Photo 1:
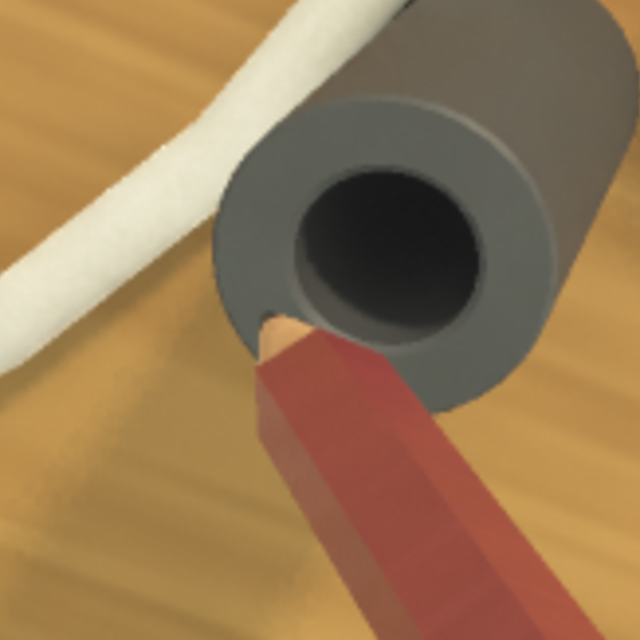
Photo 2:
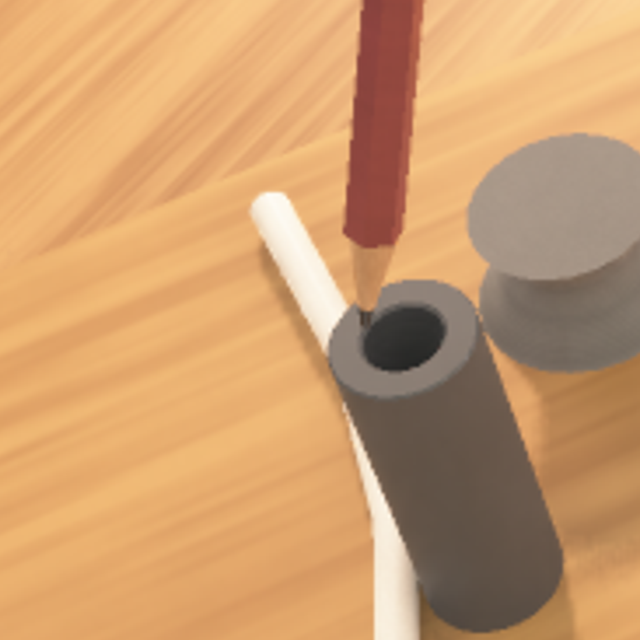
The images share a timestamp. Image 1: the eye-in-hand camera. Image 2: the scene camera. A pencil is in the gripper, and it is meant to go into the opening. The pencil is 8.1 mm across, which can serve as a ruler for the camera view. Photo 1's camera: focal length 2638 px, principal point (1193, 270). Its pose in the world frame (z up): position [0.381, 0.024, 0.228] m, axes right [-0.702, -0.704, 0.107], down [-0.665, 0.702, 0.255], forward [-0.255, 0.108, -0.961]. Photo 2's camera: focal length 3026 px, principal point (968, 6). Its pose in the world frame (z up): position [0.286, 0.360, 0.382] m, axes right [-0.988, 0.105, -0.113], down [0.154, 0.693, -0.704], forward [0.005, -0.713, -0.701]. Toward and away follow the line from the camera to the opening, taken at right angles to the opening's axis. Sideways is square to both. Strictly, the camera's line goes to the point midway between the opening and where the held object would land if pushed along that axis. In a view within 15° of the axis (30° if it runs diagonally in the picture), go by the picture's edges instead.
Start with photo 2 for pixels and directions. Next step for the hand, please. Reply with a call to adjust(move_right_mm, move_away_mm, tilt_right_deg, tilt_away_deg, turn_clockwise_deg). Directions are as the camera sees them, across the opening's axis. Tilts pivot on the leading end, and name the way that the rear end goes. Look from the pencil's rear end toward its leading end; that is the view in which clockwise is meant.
adjust(4.4, 3.7, -21, -9, 0)
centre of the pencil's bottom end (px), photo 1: (267, 317)
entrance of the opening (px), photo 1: (385, 260)
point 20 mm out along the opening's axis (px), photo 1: (320, 348)
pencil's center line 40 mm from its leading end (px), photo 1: (421, 543)
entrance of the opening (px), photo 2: (402, 336)
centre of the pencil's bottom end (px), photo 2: (364, 329)
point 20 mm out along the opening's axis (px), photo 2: (366, 245)
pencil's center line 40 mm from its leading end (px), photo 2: (386, 82)
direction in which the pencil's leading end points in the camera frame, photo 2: [-0.16, 0.87, 0.47]
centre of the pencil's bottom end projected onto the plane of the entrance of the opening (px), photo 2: (379, 366)
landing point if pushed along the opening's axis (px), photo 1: (297, 282)
